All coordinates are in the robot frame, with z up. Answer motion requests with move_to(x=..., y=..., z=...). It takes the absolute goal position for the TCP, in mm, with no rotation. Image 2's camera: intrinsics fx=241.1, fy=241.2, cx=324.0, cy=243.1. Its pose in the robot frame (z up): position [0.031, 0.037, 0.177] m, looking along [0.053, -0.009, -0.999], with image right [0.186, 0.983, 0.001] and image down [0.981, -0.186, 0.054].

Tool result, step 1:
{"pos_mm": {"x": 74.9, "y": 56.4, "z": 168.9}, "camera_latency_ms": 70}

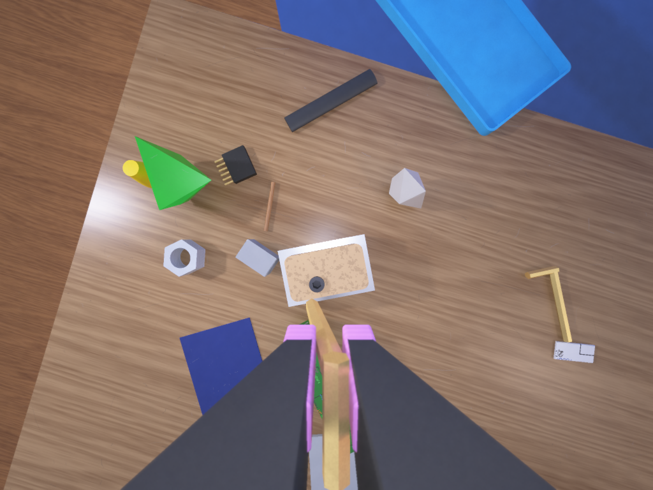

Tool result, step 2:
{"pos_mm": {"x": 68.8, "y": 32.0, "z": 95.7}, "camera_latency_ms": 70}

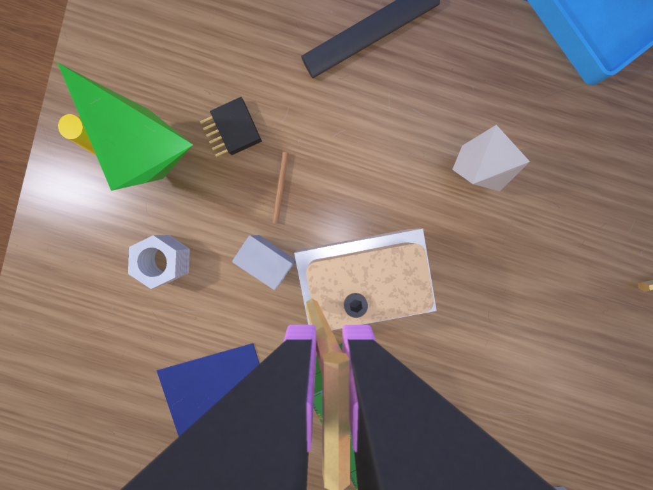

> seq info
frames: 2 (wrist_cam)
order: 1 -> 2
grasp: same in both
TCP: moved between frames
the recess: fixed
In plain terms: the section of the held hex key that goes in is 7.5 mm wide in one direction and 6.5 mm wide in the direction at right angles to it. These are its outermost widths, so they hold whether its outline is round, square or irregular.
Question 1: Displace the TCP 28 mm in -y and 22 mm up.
move_to(x=68.8, y=4.0, z=117.7)
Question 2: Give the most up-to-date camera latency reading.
70 ms
